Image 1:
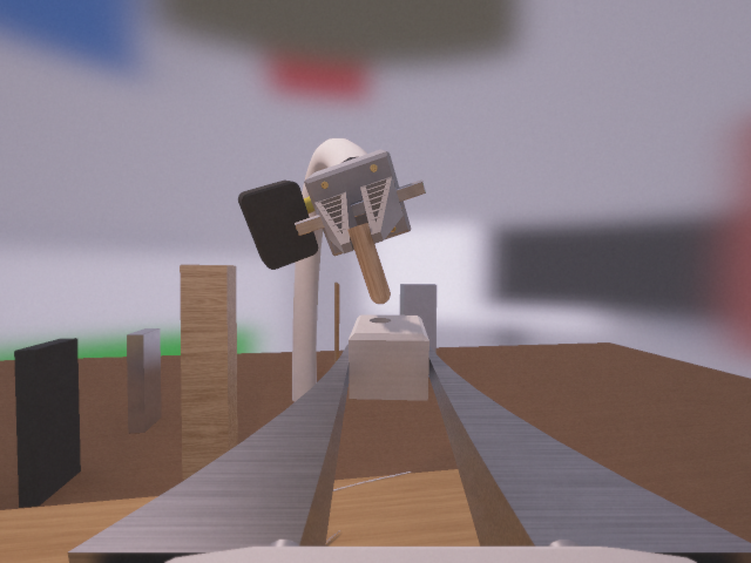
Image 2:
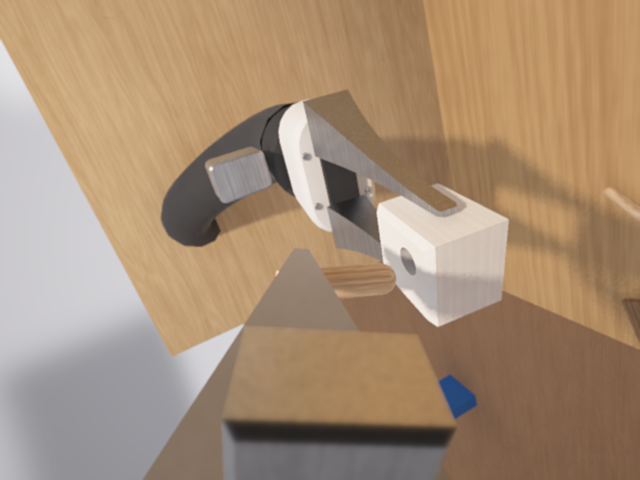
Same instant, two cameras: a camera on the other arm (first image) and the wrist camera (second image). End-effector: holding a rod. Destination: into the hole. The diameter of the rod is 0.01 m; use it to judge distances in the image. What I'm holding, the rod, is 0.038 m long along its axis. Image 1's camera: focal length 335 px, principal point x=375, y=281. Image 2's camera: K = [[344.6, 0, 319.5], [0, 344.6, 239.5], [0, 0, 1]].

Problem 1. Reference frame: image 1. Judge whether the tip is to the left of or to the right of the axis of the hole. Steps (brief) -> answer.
Tip at x=383, y=303, hole at x=380, y=320
Gap along the axis ≈ 7.3 mm
Pushed straight in, it lands at x=383, y=318
Its miss has a component of 3.1 px to the right
Scale that way ≈ 2.11 px/mm
Offset = 3.1 / 2.11 = 1.5 mm
=> right
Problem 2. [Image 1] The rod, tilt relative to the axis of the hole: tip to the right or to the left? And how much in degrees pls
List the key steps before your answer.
Tip at x=383, y=303
30 mm back along its center line: x=363, y=243
If it were straight, that would be at x=383, y=240
The difference has a component of 20.2 px to the left
At about 2.15 px/mm, that's 20.2 / 2.15 = 9.4 mm
Its back end leans asin(9.4 / 30) = 18° that way, so its tip points to the right
=> right, 18 degrees
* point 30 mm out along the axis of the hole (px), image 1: x=380, y=256
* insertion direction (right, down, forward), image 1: [0.00, 0.99, 0.14]
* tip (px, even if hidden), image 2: x=394, y=277
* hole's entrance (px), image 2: x=407, y=261
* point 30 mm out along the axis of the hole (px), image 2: x=325, y=292
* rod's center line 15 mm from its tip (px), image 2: x=351, y=281
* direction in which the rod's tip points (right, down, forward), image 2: [0.95, -0.04, 0.31]
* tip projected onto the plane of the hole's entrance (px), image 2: x=413, y=269
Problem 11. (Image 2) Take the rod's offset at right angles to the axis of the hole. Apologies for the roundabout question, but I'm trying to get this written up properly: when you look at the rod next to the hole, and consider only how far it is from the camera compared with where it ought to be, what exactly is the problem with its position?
It's too close to the camera
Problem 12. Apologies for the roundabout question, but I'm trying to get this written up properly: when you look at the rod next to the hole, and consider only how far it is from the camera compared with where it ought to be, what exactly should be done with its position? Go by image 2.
Move it farther from the camera
